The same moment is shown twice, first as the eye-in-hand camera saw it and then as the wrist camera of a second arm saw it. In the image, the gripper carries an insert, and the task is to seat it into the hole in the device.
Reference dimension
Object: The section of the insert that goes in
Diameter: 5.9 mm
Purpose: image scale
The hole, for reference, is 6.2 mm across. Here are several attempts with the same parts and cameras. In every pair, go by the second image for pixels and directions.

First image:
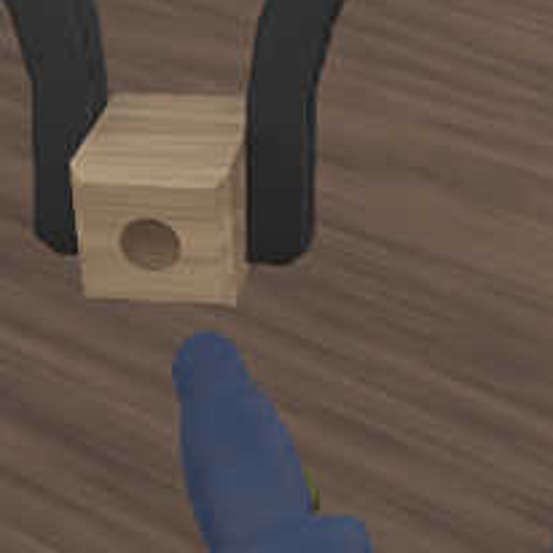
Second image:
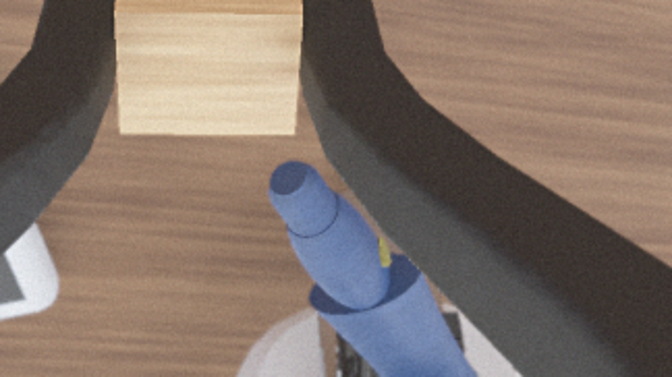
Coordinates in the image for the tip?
[288, 177]

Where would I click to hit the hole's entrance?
[206, 79]

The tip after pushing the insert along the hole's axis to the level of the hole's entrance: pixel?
[294, 79]

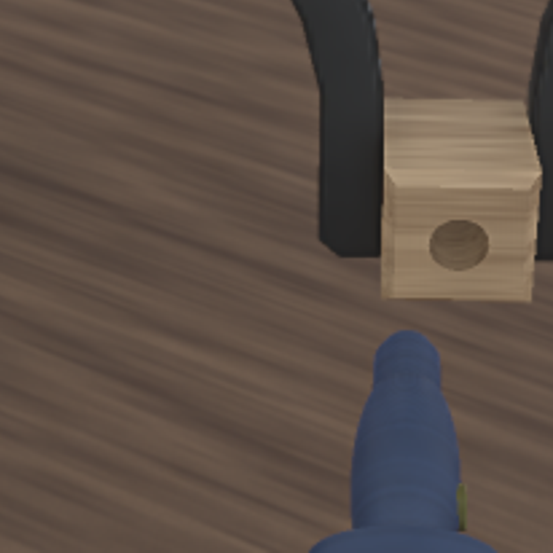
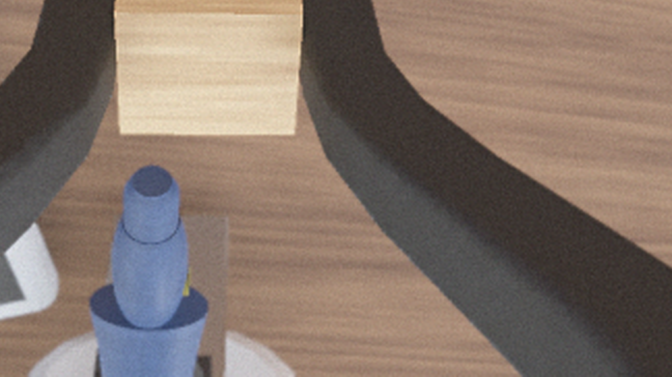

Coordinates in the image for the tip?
[151, 180]

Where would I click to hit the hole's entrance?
[206, 79]

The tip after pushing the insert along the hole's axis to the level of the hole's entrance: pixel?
[149, 77]

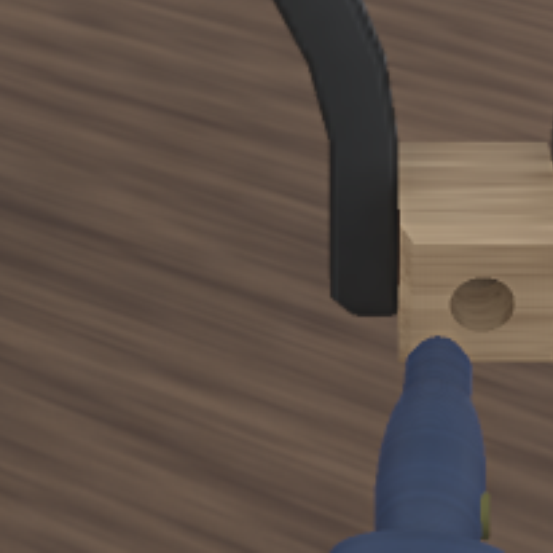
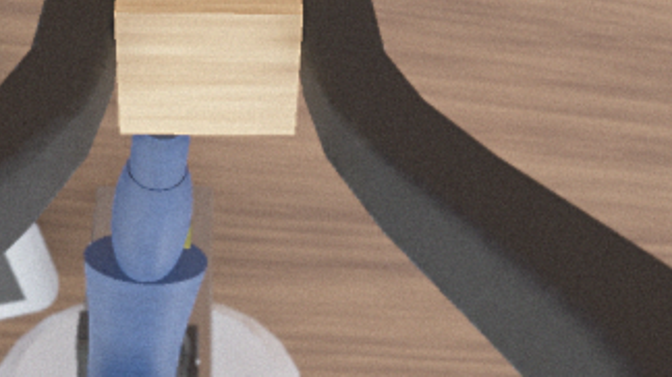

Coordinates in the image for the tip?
[162, 124]

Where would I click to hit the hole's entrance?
[206, 79]

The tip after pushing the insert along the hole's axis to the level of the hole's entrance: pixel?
[162, 77]

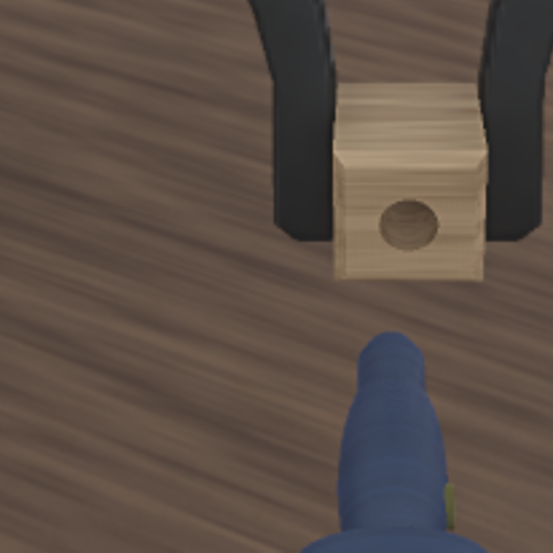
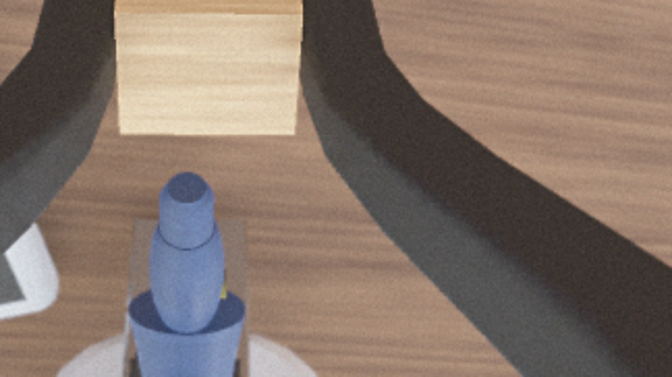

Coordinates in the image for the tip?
[186, 187]

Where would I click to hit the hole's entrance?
[206, 79]

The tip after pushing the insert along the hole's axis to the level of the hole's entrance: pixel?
[186, 71]

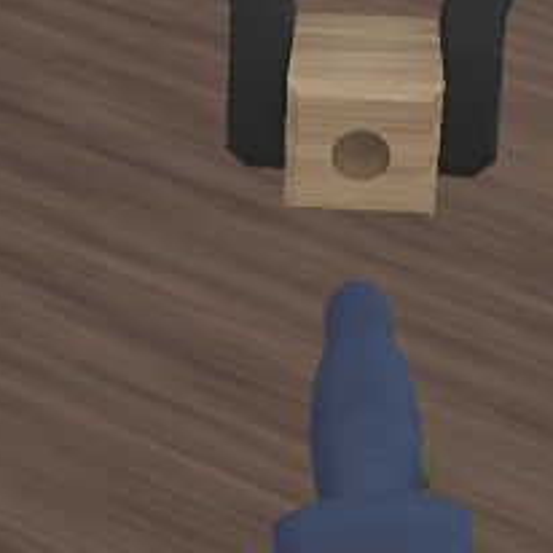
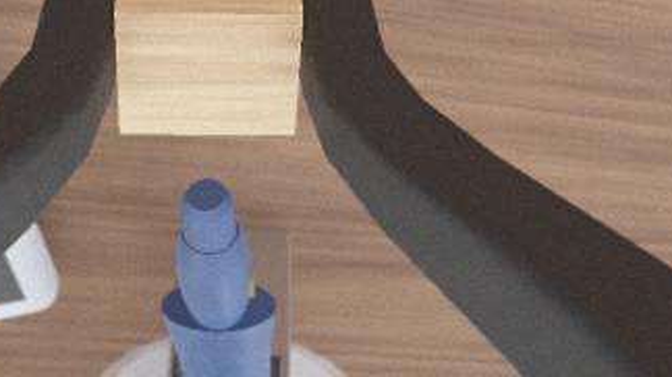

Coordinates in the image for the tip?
[206, 194]

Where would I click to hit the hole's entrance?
[206, 79]

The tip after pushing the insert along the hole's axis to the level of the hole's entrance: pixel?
[207, 66]

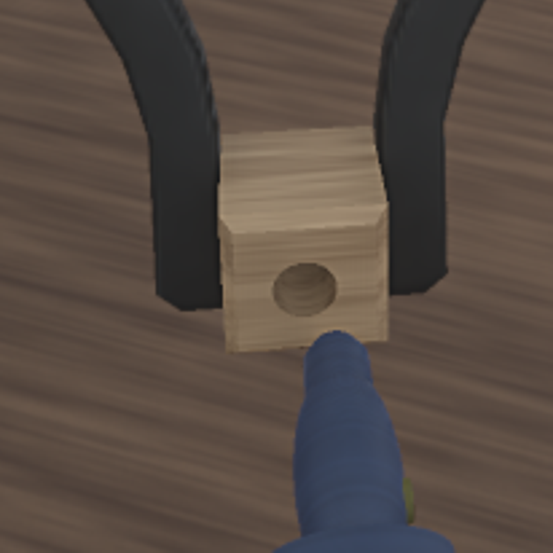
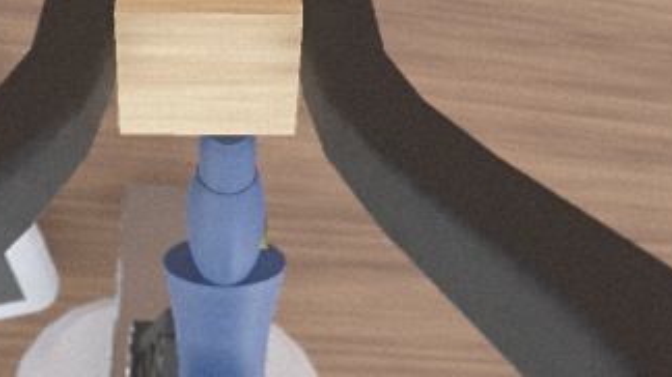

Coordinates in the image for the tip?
[228, 129]

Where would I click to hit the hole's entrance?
[206, 79]

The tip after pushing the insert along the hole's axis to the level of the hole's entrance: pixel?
[229, 74]
